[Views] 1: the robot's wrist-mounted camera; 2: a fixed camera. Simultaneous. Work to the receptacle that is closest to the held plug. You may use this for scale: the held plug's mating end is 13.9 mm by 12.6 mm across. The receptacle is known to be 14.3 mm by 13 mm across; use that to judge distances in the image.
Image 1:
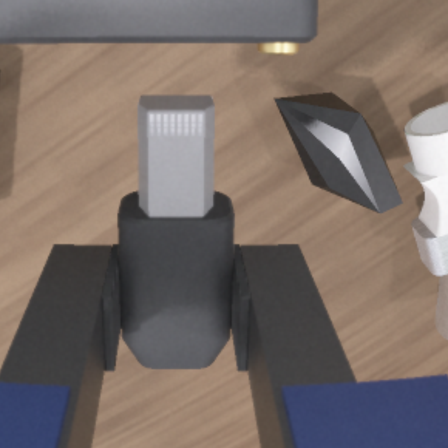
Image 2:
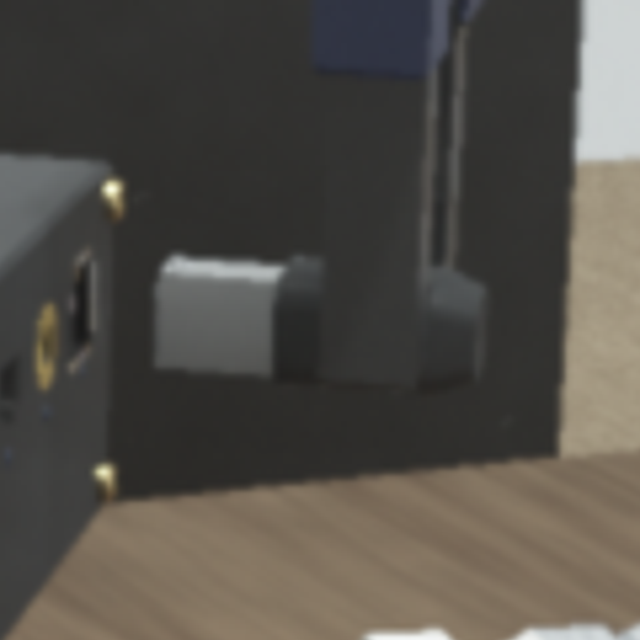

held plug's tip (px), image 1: (176, 102)
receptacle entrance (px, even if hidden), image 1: (161, 32)
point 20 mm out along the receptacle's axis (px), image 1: (161, 151)
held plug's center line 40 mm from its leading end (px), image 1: (176, 318)
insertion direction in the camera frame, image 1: [0.00, -0.98, -0.17]
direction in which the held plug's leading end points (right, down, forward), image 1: [0.00, -0.98, -0.18]
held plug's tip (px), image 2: (163, 311)
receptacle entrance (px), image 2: (82, 307)
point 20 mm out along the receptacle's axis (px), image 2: (216, 317)
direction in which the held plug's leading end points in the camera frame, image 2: [-1.00, -0.07, 0.05]
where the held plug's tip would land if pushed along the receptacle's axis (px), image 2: (85, 305)
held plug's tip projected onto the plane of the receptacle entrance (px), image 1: (176, 32)
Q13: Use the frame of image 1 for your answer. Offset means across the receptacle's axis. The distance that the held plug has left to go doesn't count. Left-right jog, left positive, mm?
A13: 2.4 mm
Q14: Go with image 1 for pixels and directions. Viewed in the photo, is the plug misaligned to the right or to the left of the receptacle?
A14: Right
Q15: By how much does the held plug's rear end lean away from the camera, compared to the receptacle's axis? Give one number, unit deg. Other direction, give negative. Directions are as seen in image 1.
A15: 0.1
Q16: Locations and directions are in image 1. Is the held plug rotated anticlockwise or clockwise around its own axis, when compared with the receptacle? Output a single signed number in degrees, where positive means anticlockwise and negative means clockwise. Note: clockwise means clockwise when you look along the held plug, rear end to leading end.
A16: 0.0
